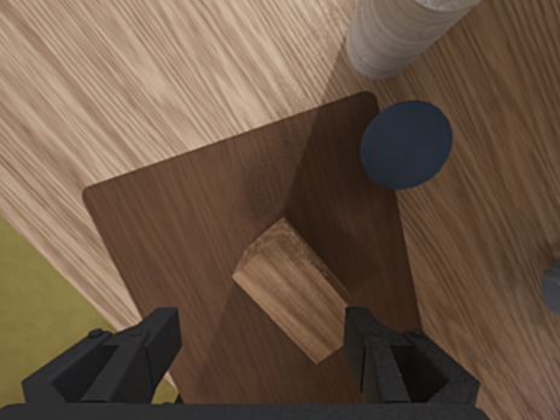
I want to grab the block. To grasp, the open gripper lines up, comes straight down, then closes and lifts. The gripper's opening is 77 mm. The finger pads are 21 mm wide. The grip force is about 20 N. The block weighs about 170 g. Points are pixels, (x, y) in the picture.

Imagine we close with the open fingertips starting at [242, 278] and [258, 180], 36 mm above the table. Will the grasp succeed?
No
